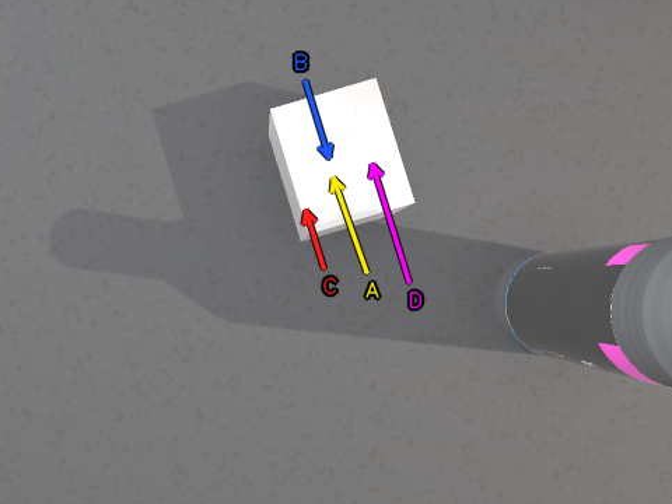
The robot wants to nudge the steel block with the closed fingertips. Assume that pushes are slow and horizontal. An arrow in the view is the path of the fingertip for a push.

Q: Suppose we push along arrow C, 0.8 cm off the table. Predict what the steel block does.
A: It slides, and turns clockwise by about 15° (seen from above).
